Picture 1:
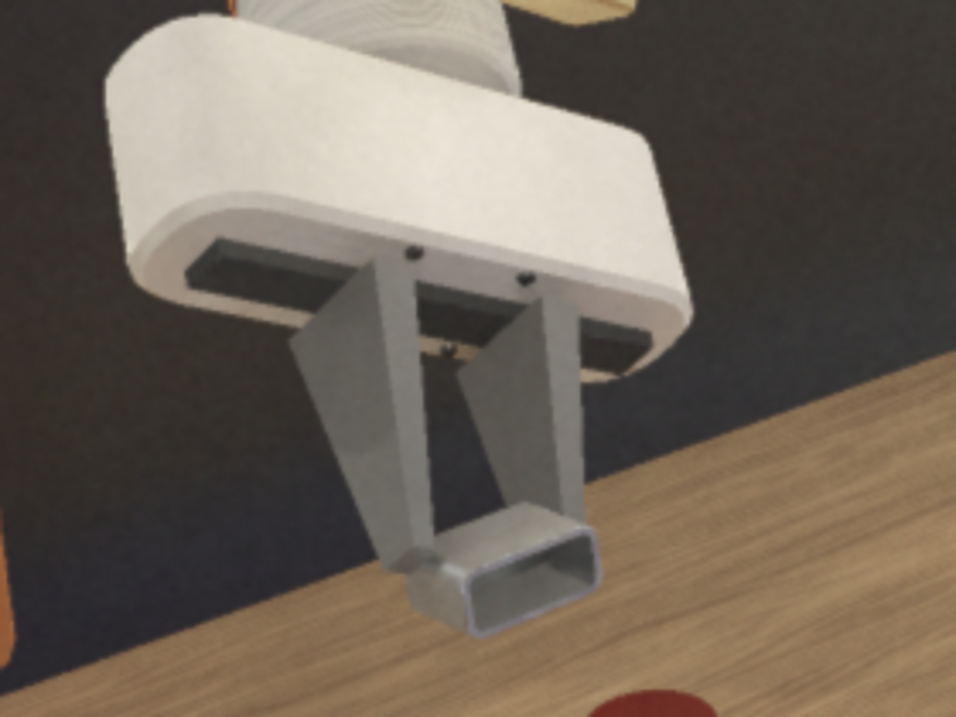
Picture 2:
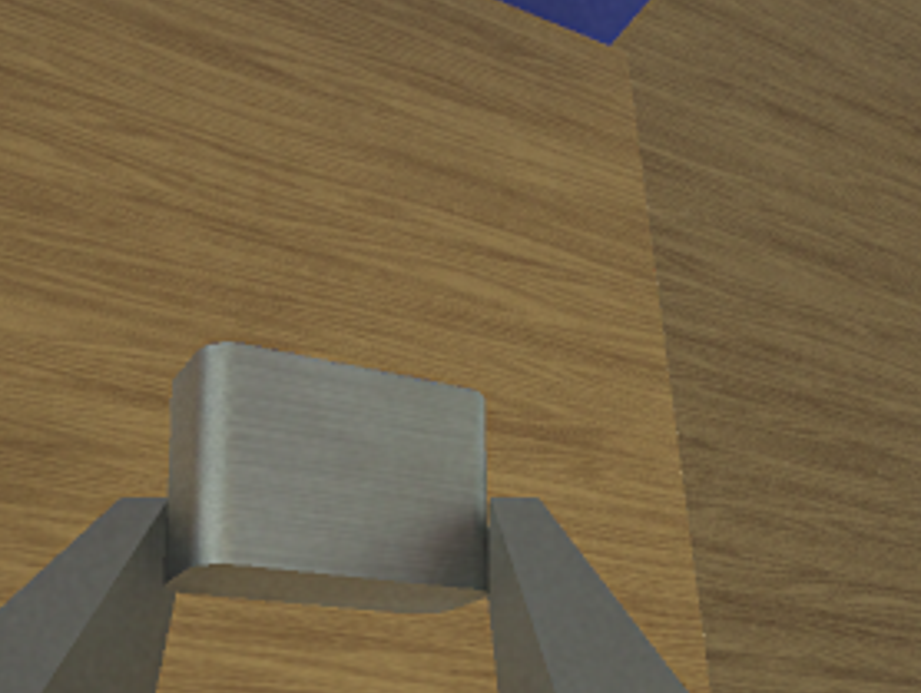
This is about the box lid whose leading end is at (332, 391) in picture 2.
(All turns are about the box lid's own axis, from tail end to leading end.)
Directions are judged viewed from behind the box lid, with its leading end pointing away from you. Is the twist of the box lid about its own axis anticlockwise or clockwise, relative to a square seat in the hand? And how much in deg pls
26° clockwise

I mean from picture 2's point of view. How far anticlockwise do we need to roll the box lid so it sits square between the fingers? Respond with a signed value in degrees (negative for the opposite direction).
+26

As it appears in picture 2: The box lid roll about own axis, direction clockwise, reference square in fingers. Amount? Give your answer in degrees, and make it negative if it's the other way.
+26

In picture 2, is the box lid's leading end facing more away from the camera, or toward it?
Away

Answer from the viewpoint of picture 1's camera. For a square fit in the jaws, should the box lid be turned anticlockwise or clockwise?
Clockwise
